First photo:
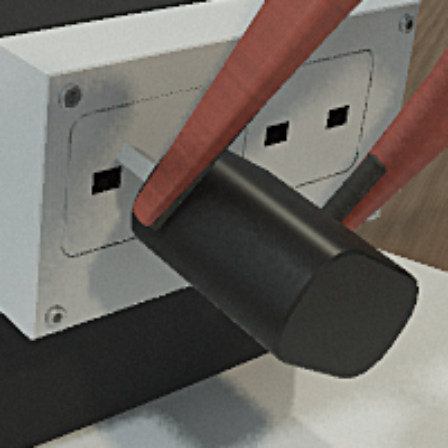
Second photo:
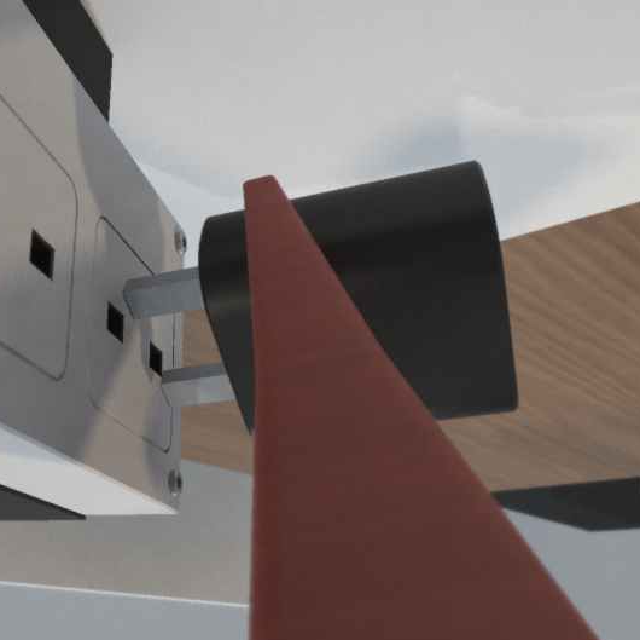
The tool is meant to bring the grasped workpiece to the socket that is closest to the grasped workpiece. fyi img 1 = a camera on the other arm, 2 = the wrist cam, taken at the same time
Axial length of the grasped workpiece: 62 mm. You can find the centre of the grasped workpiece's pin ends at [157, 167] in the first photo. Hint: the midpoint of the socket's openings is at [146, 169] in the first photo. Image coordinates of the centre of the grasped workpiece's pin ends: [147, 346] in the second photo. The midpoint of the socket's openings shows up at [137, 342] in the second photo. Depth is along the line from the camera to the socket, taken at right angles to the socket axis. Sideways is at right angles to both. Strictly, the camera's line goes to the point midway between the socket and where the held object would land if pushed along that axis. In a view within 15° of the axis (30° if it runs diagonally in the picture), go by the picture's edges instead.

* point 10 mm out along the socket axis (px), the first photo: [174, 188]
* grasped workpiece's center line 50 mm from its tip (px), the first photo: [311, 286]
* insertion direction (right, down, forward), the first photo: [-0.55, -0.40, 0.74]
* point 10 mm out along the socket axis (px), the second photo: [186, 337]
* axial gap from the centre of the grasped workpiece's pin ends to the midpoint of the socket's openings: 2.6 mm
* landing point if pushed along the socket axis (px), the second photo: [134, 347]
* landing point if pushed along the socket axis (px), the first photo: [151, 162]

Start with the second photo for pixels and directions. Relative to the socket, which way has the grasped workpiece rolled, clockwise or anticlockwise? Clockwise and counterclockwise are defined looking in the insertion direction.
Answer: clockwise

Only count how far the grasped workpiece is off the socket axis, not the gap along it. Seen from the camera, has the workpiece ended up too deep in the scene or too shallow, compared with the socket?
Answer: Too shallow

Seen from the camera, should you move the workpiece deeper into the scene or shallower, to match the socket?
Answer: Deeper

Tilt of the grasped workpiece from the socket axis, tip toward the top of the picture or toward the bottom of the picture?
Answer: down
